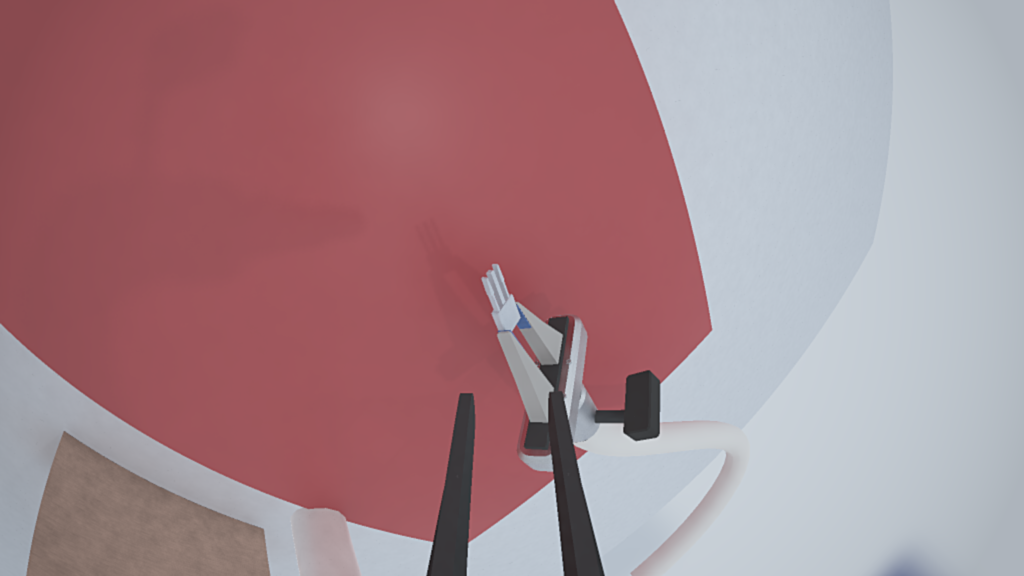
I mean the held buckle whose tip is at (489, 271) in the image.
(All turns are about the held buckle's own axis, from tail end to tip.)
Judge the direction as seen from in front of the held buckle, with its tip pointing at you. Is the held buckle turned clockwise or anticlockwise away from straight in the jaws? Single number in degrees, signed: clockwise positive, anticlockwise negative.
+14.0

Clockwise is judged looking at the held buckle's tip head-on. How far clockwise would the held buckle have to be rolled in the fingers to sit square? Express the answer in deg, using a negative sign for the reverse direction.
-14.0

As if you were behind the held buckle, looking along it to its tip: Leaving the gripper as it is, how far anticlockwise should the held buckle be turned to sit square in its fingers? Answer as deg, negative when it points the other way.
-14.0
